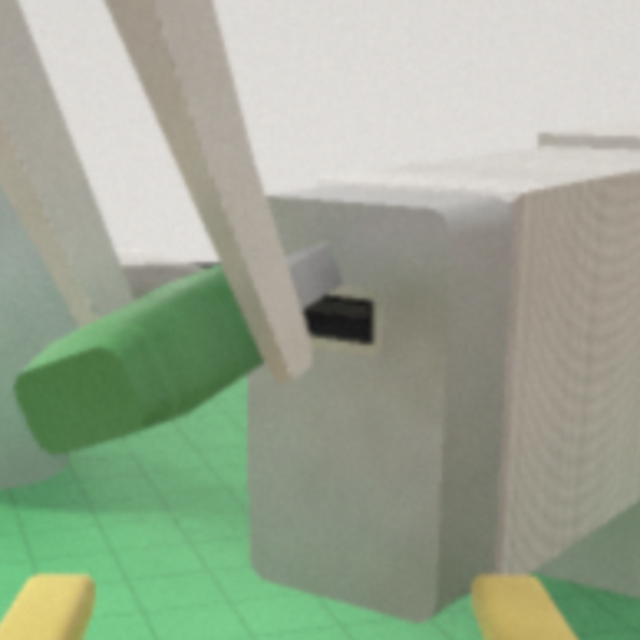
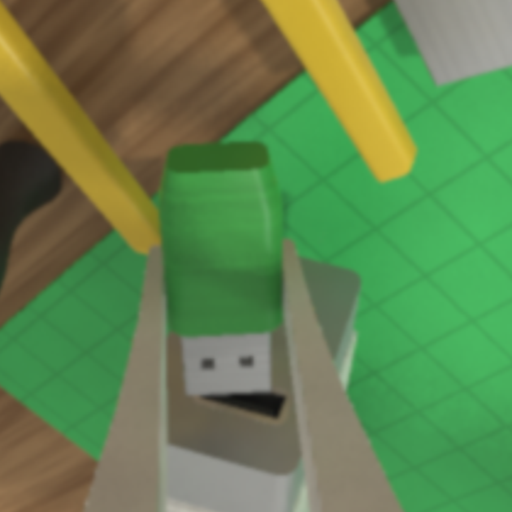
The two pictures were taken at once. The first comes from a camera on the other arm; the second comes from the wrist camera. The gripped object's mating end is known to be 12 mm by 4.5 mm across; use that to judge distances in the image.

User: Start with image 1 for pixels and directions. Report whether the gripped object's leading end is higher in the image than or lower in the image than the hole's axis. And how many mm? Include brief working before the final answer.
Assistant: Tip at [289, 278], hole at [327, 316]
Gap along the axis ≈ 8.5 mm
Pushed straight in, it lands at [335, 267]
Its miss has a component of 45.2 px up in the image
Scale that way ≈ 9.46 px/mm
Offset = 45.2 / 9.46 = 4.8 mm
=> 4.8 mm higher

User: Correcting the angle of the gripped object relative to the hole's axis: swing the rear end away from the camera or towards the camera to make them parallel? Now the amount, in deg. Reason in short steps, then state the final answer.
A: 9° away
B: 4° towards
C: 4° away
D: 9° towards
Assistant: If it were straight, the gripped object would be seen about 37° from end-on
It's seen about 33° from end-on
Its rear end leans 37 - 33 = 4° towards the camera, so its tip points away from the camera
=> C

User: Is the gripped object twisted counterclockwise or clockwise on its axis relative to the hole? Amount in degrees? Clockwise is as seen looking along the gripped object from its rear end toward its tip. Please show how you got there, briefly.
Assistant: Across its tip, its midline runs from [280, 257] to [297, 299]
Matched to the hole, that would run from [287, 256] to [290, 300]
So it's rolled about 20° counterclockwise
=> 20° counterclockwise

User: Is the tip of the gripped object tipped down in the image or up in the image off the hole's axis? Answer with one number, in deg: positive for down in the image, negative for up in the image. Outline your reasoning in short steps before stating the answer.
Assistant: Tip at [289, 278]
30 mm back along its center line: [120, 377]
If it were straight, that would be at [82, 326]
The difference has a component of 58.5 px down in the image
At about 11.98 px/mm, that's 58.5 / 11.98 = 4.9 mm
Its rear end leans asin(4.9 / 30) = 9° that way, so its tip points up in the image
=> -9

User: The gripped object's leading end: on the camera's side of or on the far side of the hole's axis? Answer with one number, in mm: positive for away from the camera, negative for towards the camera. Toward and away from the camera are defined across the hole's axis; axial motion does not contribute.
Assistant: -2.6
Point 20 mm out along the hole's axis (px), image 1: [210, 349]
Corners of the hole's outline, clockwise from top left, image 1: [281, 288], [375, 300], [374, 346], [281, 332]
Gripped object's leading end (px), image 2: [228, 384]
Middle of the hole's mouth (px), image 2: [243, 397]
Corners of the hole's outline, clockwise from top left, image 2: [209, 374], [287, 396], [278, 420], [199, 398]
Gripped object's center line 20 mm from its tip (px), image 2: [222, 266]
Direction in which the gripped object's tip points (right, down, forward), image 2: [0.01, 0.79, 0.62]
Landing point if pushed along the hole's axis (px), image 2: [225, 421]

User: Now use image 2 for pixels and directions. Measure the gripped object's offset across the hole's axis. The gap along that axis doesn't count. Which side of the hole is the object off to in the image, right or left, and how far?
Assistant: Left, 2.4 mm

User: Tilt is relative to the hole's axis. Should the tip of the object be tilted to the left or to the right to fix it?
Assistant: The tip should be tilted to the left.

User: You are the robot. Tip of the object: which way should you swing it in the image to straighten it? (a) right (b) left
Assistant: b

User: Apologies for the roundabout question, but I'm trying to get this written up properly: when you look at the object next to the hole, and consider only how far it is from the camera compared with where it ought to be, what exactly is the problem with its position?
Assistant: It's too close to the camera

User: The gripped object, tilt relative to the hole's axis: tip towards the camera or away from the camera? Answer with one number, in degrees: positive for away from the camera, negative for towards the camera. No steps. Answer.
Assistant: -9

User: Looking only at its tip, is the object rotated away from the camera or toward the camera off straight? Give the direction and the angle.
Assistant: Toward the camera, 9°
